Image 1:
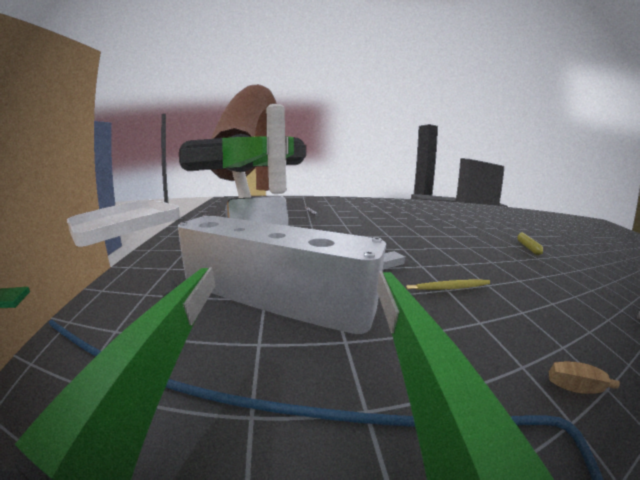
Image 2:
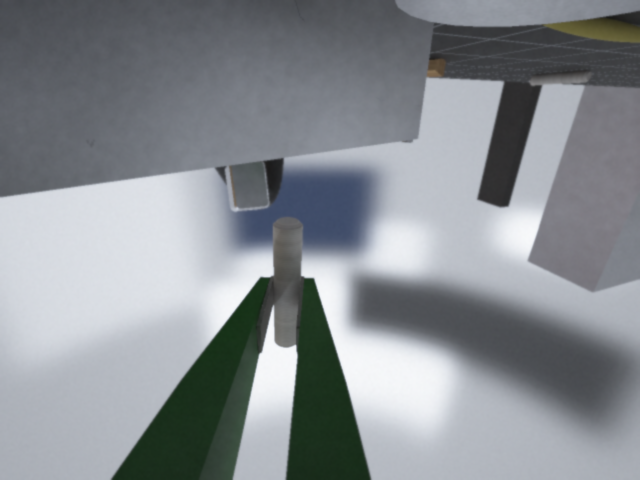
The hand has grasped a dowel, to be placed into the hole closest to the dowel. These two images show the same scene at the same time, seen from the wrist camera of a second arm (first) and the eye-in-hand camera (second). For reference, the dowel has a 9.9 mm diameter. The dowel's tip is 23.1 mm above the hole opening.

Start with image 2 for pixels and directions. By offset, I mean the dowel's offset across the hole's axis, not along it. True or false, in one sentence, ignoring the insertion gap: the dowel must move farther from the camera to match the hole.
True, it must move farther from the camera.

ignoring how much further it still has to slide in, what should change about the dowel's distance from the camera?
make it farther

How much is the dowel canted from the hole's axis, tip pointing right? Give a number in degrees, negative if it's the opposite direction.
3

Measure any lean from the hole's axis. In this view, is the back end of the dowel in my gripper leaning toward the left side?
Yes
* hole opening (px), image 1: [277, 235]
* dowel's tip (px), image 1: [278, 193]
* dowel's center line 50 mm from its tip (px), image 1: [275, 106]
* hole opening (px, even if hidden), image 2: [278, 145]
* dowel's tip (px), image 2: [288, 220]
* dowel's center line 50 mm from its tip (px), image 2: [286, 341]
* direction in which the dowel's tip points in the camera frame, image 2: [0.05, -0.92, -0.38]
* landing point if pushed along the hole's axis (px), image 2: [285, 147]
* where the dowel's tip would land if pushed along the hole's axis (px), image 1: [278, 232]
